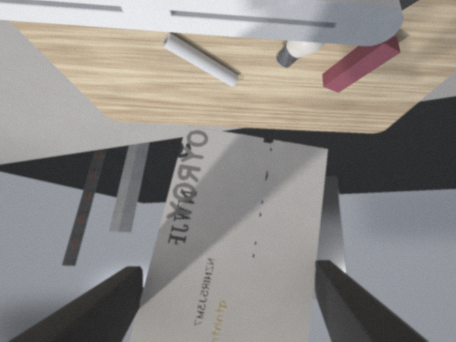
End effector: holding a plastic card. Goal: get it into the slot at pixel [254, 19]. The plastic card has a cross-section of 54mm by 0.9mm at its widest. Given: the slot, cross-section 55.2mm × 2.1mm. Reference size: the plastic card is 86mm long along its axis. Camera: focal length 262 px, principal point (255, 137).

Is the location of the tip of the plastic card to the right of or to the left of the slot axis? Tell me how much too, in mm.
Right, 2 mm
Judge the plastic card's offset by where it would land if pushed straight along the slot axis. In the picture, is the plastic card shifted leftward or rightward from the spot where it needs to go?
It's shifted rightward.
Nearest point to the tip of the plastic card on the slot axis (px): (251, 101)
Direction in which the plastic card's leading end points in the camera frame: [0.17, -0.95, 0.27]
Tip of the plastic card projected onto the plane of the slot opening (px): (258, 69)
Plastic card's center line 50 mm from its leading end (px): (229, 282)
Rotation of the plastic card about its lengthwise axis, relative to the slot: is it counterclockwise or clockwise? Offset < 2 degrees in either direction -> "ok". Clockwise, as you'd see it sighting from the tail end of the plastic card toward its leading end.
Counterclockwise
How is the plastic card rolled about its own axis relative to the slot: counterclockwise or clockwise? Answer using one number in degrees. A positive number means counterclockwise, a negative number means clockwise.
3.3
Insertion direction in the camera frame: [0.03, -0.92, 0.40]
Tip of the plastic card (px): (256, 137)
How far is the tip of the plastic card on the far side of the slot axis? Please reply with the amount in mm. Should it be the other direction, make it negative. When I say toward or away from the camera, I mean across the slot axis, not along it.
26
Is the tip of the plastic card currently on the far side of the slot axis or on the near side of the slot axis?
Far side
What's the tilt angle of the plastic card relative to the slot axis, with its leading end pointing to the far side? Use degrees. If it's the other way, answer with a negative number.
-7.3
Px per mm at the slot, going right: 3.0
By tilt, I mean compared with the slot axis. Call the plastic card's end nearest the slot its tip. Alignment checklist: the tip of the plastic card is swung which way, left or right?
right
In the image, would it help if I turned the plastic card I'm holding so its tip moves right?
No
